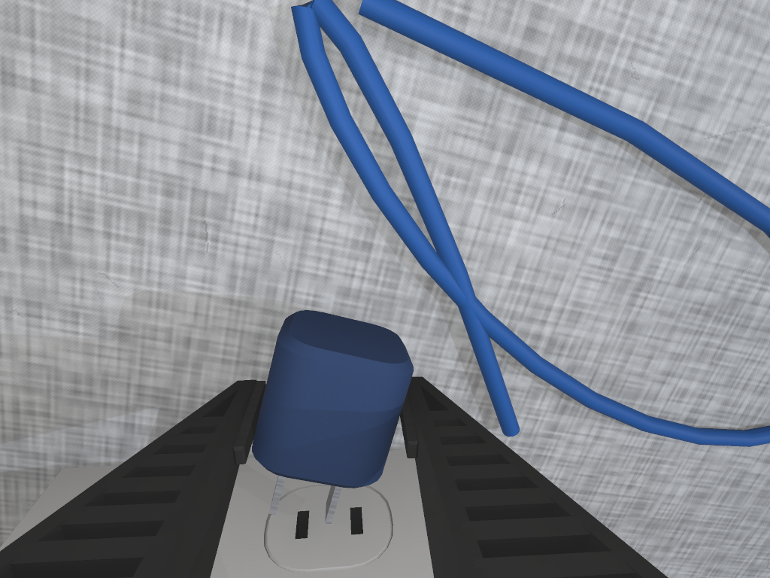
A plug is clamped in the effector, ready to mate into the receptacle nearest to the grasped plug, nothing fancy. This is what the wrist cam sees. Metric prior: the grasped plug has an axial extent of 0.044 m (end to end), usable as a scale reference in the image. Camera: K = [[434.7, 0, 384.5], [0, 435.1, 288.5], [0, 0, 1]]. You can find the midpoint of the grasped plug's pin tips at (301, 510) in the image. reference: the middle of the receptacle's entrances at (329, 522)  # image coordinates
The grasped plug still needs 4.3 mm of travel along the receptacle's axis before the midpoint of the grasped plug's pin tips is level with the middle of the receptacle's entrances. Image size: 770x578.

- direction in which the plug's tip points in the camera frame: [-0.27, 0.95, 0.19]
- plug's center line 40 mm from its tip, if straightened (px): (293, 358)
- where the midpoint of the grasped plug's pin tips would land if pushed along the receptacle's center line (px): (302, 523)
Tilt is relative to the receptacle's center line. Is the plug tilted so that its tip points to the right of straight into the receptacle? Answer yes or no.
no
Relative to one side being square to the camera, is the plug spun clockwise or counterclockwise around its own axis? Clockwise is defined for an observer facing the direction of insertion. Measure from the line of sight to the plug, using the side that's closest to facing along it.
counterclockwise
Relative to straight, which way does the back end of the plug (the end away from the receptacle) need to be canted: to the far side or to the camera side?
Camera side
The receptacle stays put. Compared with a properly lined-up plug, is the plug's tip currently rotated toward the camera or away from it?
The tip is rotated 6° toward the camera.
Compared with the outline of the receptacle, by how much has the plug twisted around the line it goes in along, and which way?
Clockwise, 2°.
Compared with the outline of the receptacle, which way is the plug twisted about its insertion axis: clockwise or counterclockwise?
It's twisted clockwise.
